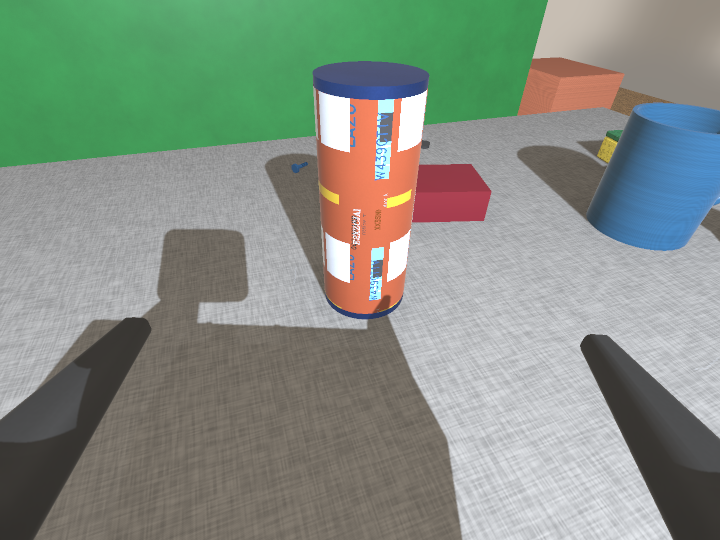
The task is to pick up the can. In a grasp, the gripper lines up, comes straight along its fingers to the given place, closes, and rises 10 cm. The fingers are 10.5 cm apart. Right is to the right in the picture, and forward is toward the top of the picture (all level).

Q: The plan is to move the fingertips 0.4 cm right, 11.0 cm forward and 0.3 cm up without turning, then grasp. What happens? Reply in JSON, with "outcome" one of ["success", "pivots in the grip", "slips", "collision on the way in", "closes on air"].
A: {"outcome": "slips"}

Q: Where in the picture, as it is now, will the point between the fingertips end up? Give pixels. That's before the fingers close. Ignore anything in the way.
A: [369, 150]

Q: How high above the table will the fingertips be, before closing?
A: 10.5 cm

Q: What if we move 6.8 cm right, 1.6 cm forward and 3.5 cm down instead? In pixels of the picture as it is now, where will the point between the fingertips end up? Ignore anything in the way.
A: [562, 369]

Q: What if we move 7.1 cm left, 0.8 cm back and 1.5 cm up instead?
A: [6, 308]
